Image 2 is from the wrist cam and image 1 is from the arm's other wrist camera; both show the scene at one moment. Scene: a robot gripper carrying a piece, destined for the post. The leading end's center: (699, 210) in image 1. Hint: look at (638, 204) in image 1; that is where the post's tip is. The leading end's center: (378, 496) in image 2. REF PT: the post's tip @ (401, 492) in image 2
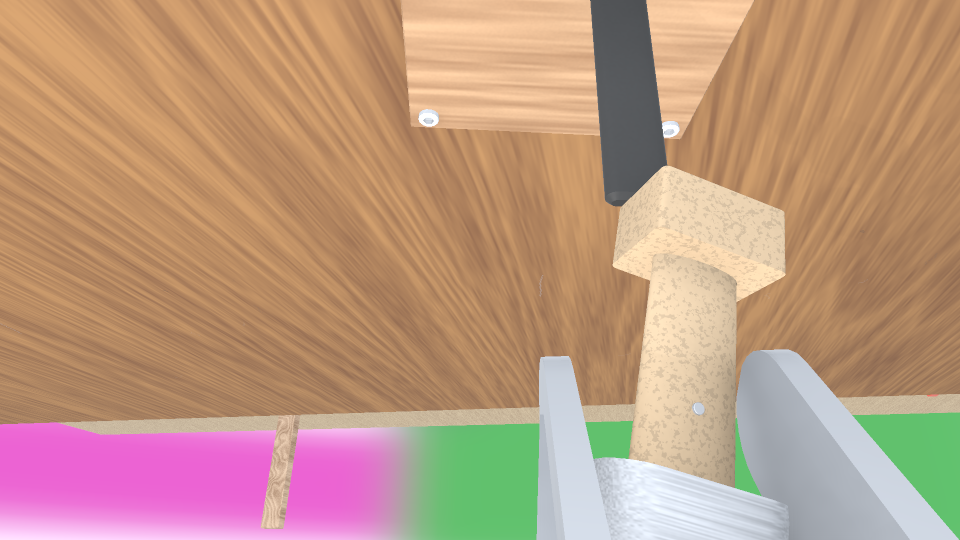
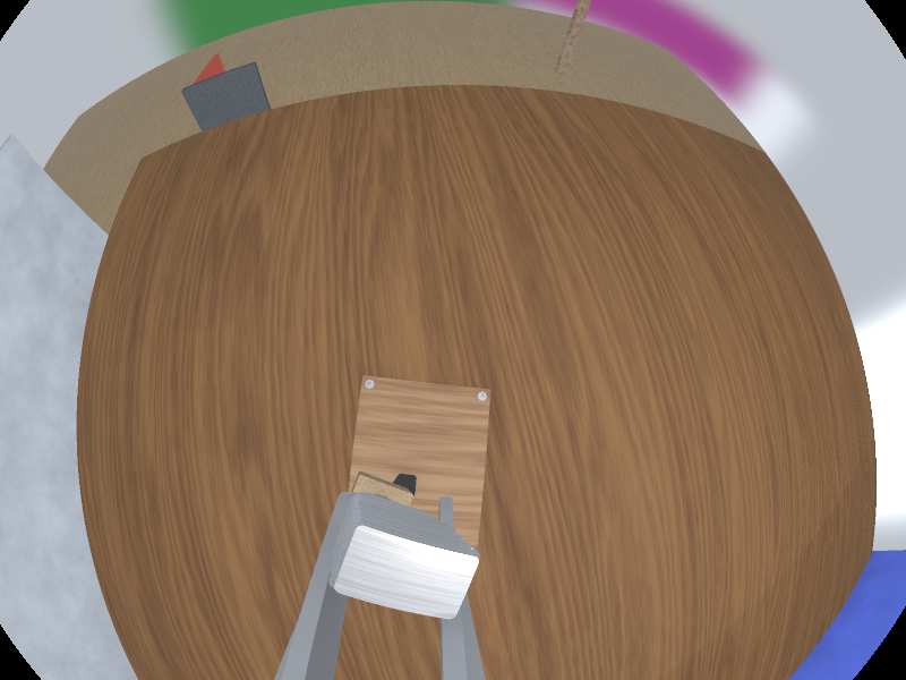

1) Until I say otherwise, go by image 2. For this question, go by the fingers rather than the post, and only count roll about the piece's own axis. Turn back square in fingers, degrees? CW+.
-20°

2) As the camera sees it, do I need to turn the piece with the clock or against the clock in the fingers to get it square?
against

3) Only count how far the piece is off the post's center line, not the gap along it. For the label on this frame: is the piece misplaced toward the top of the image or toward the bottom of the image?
Bottom

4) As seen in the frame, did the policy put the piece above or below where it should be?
Below

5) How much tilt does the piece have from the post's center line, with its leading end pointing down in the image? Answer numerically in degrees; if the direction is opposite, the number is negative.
-3

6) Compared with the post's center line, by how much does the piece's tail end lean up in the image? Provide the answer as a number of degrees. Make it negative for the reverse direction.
-3

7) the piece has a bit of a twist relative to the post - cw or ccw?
cw

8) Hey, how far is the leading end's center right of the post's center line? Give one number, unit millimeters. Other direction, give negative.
-9.3

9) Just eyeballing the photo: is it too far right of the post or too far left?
It's too far left.

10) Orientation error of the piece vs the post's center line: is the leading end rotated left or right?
Left

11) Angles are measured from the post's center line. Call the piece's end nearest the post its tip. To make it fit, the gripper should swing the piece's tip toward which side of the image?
Right
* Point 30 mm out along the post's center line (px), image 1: (655, 375)
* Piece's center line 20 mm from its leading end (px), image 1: (692, 318)
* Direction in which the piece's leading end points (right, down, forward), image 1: [0.21, -0.86, 0.46]
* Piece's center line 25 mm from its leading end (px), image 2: (383, 510)
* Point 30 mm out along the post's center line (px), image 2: (396, 504)
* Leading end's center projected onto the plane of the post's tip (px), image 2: (379, 495)
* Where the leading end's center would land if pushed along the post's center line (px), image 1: (697, 198)
